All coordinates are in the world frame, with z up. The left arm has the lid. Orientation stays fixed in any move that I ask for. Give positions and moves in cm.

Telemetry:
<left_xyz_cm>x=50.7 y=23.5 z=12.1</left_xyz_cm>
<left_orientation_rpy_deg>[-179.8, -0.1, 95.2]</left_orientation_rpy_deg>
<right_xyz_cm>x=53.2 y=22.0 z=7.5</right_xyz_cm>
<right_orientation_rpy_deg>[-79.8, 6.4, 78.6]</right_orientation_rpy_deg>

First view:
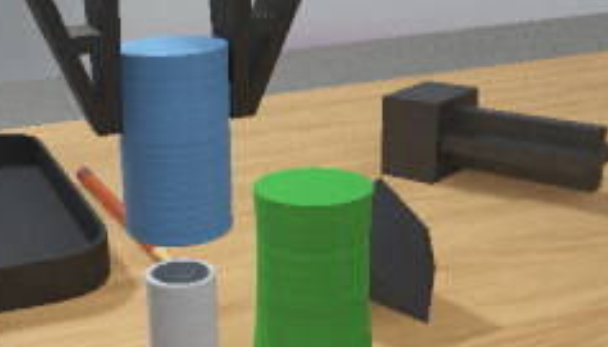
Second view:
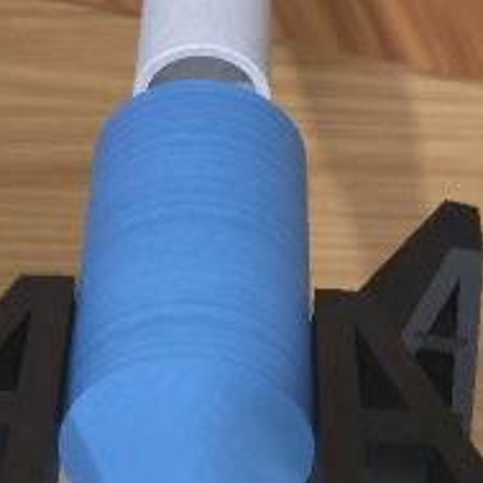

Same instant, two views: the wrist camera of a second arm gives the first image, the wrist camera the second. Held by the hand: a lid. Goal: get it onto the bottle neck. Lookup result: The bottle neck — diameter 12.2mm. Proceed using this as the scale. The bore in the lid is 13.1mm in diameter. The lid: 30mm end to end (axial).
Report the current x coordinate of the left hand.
50.7 cm
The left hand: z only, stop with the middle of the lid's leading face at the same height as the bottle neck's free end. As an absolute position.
x=50.7 y=23.5 z=11.3
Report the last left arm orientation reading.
[-179.8, -0.1, 95.2]
